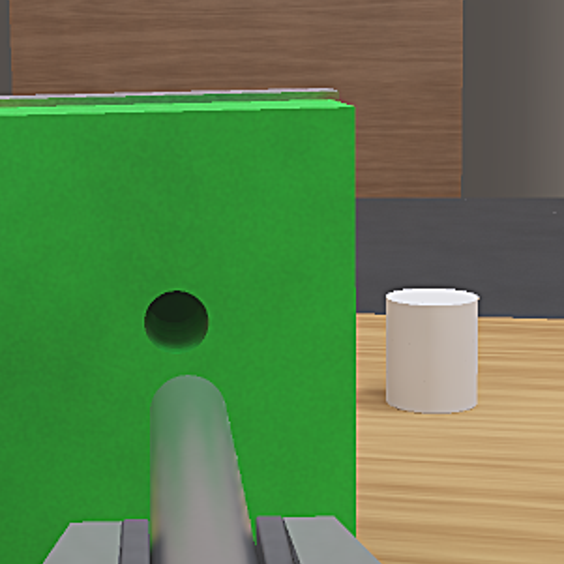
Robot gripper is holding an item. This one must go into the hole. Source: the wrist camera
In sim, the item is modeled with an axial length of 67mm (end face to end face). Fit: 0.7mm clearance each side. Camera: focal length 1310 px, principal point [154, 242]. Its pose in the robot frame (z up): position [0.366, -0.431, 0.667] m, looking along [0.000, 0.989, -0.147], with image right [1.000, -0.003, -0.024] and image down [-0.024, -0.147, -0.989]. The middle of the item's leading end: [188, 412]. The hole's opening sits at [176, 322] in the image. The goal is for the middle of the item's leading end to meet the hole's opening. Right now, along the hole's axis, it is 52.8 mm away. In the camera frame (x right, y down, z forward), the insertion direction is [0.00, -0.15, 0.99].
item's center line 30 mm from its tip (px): [199, 518]
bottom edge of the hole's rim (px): [176, 353]
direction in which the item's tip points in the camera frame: [0.00, -0.15, 0.99]
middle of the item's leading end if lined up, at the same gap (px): [186, 431]
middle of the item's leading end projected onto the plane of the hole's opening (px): [177, 308]
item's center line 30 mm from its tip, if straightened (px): [199, 518]

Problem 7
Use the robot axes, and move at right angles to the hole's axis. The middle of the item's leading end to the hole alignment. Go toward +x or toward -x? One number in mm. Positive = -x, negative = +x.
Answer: 0.2

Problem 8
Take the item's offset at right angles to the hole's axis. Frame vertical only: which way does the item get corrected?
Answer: Toward the bottom

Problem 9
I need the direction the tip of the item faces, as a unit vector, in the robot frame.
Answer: [0.00, 1.00, 0.00]

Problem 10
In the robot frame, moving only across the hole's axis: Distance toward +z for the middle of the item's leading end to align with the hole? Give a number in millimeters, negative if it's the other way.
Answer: -2.0
